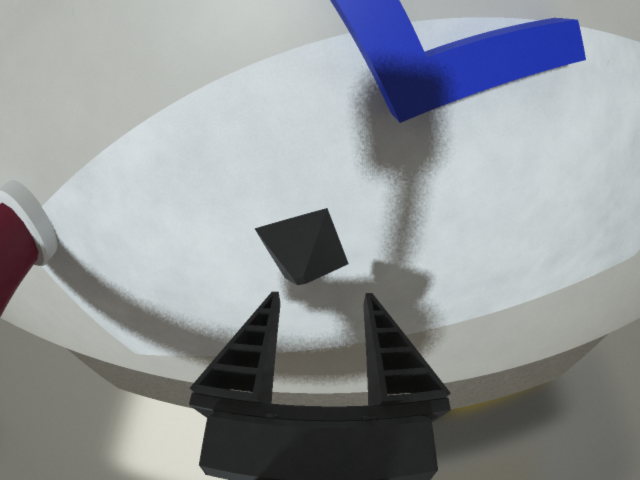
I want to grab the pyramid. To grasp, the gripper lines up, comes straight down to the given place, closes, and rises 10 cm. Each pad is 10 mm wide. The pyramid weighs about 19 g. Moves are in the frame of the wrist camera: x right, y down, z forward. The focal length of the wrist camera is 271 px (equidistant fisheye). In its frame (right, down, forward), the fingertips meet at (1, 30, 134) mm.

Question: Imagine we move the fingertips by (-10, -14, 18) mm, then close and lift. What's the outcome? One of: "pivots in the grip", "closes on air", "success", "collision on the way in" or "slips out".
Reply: slips out

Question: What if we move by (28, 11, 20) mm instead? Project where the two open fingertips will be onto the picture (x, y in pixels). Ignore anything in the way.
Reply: (333, 308) and (404, 307)

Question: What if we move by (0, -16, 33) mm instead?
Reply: (287, 261) and (356, 262)
